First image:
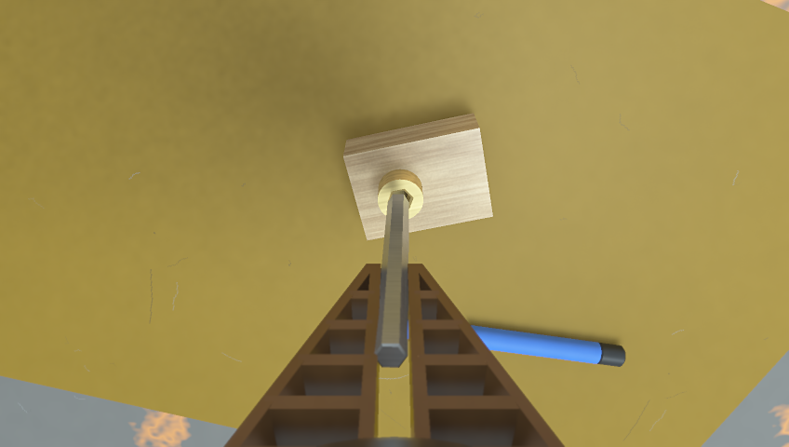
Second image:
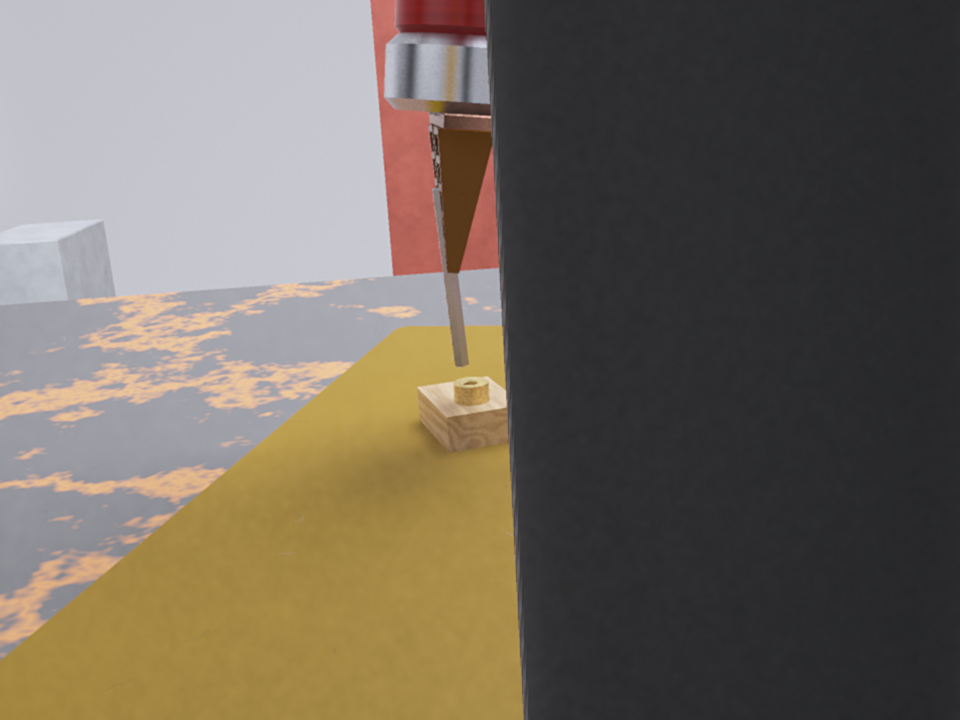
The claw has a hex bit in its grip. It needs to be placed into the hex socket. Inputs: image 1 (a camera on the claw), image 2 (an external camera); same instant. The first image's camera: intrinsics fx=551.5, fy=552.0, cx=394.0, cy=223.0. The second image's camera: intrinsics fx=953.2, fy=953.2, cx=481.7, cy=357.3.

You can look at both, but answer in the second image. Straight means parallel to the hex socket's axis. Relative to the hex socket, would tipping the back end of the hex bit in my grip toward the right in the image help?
Yes
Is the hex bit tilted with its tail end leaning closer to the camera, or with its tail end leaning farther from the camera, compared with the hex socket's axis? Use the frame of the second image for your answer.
Closer
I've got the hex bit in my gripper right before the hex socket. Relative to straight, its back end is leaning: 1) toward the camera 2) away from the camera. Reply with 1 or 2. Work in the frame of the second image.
1
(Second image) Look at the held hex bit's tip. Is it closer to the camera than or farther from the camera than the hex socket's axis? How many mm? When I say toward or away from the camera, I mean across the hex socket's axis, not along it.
Closer, 1.2 mm
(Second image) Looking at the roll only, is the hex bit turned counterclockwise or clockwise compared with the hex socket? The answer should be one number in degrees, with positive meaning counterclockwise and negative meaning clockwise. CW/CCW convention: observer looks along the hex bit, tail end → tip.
-12
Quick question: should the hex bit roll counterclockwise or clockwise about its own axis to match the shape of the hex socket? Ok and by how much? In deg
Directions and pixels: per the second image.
Counterclockwise, 12 degrees
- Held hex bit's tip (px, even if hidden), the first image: [398, 202]
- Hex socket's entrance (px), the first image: [400, 200]
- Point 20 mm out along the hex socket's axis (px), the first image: [401, 227]
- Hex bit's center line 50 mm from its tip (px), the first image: [394, 277]
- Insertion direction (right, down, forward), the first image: [0.00, -0.49, 0.87]
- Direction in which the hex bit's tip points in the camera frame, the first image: [0.03, -0.44, 0.90]
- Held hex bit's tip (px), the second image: [462, 365]
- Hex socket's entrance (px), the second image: [470, 382]
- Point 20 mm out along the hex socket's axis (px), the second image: [468, 340]
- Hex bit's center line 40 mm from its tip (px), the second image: [451, 281]
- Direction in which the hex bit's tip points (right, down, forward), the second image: [0.11, 0.95, 0.30]
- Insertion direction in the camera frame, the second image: [0.06, 0.96, 0.27]
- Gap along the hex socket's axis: 8.7 mm
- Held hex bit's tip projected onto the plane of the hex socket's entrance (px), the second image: [463, 383]
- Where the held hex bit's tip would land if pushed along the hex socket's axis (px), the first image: [398, 191]
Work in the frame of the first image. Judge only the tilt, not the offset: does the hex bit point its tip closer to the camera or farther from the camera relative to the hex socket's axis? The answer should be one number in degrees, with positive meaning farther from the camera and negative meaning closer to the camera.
+3
